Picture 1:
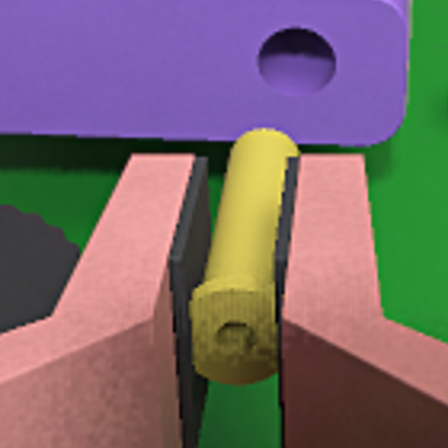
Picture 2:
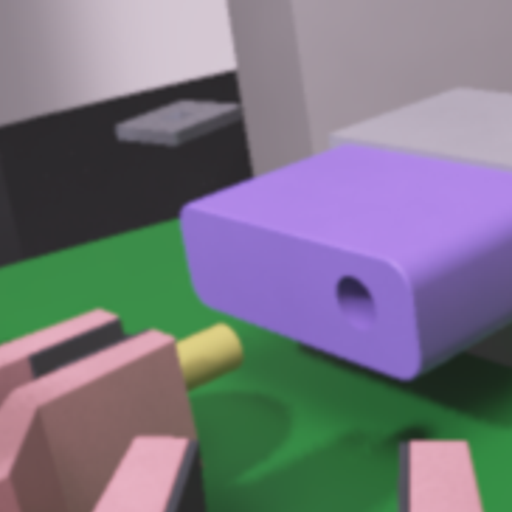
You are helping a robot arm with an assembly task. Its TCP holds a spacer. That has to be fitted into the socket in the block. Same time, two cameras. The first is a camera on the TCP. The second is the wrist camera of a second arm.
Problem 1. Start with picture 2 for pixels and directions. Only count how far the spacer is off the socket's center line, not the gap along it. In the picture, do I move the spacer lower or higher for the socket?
Move it lower in the picture.
